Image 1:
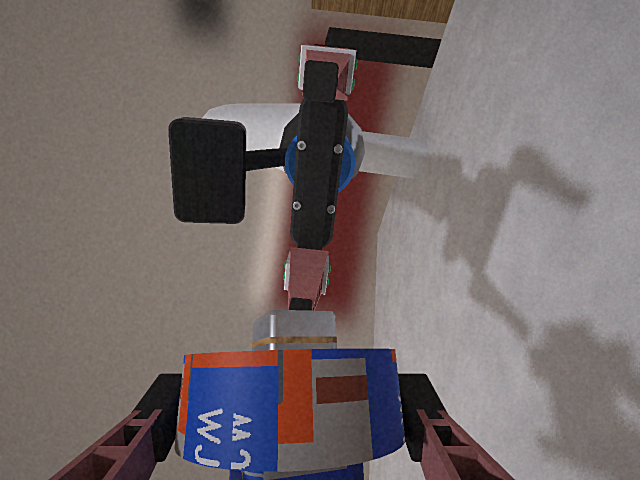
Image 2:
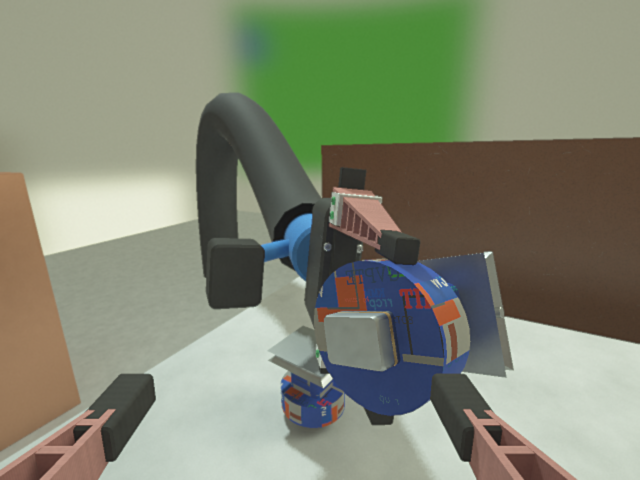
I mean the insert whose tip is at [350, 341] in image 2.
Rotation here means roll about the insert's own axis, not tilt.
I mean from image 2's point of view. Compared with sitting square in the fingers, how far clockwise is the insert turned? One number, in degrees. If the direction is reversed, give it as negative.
-20
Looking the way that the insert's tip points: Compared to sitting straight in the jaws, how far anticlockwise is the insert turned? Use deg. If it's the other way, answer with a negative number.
-20
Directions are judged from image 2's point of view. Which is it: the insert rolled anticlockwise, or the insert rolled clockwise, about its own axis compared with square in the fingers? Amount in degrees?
20° anticlockwise
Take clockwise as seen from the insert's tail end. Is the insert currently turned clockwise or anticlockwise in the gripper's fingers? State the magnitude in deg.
20° clockwise
